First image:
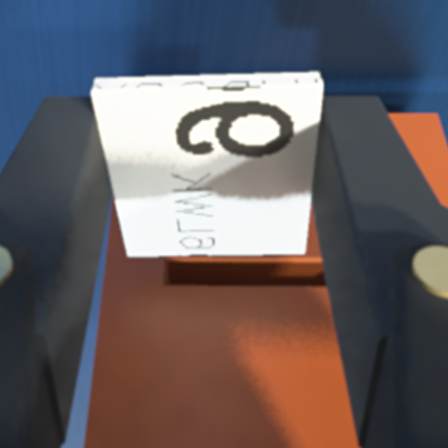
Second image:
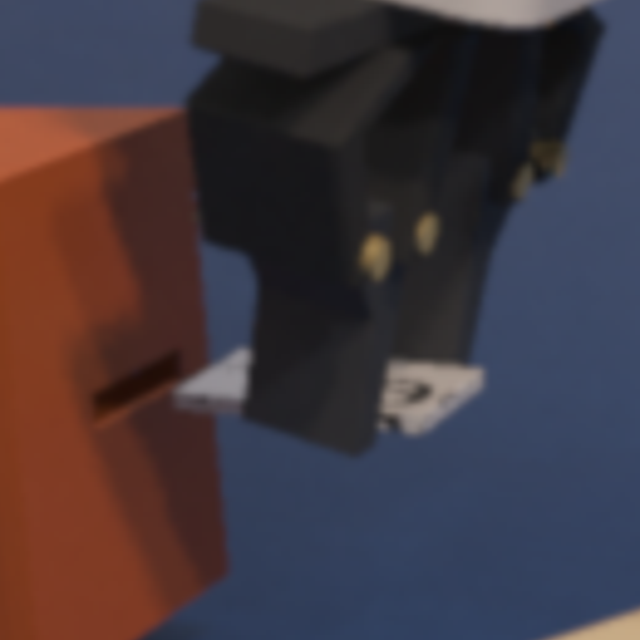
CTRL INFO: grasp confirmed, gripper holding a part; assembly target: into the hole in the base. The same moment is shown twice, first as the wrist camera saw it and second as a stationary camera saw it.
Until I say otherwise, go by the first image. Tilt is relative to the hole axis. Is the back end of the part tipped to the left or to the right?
left
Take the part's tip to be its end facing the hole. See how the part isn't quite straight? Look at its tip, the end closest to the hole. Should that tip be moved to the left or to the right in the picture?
Left
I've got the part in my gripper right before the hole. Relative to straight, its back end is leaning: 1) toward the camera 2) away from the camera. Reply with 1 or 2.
2
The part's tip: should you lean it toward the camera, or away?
away
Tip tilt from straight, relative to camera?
3° toward the camera.
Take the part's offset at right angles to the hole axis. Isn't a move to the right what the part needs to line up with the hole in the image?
Yes
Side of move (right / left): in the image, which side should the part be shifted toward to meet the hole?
Right
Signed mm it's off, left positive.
6 mm
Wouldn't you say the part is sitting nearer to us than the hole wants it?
Yes
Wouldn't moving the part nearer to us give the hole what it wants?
No
